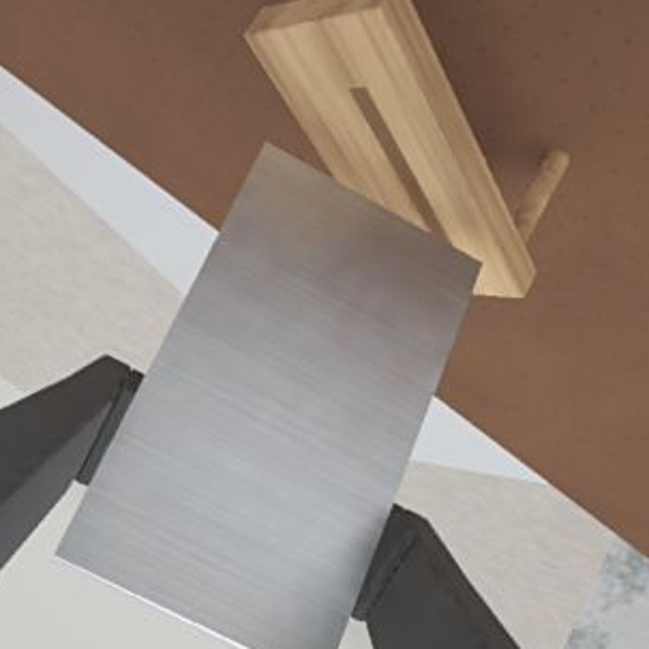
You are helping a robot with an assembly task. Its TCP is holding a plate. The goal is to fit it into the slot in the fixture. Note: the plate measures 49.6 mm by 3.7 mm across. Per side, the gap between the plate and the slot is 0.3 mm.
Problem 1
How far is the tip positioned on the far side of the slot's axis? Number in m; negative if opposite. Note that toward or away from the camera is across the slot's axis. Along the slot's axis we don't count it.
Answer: -0.0022
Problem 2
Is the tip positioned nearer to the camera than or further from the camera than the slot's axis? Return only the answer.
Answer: Nearer
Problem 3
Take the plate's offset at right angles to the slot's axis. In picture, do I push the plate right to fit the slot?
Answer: Yes
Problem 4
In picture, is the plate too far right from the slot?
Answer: No
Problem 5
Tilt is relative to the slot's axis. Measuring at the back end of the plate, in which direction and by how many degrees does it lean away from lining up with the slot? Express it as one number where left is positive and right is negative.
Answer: -6°
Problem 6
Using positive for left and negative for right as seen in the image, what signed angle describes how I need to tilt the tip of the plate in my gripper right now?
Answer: -6°
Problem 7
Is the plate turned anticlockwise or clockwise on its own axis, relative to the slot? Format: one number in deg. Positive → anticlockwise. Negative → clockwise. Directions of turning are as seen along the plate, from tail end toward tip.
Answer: 38
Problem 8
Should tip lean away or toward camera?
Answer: toward
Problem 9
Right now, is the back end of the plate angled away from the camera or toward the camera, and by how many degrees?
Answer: Toward the camera, 6 degrees
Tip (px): (372, 207)
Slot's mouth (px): (409, 187)
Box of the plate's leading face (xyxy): [260, 140, 483, 270]
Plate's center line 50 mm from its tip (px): (278, 419)
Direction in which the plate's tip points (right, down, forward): [0.40, -0.86, 0.32]
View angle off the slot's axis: 56°
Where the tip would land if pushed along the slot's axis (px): (394, 171)
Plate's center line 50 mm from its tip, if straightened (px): (249, 415)
